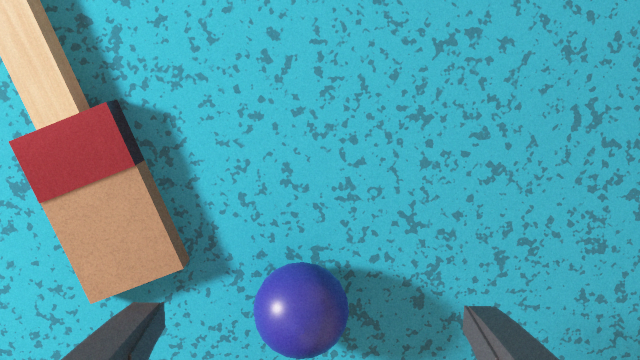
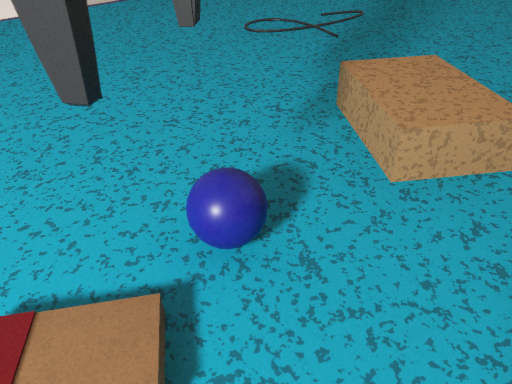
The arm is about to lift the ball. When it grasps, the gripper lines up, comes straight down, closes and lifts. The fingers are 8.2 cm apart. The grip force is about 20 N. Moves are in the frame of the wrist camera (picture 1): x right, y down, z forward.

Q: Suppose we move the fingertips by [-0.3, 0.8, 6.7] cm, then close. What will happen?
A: It's held firmly, and lifts cleanly.
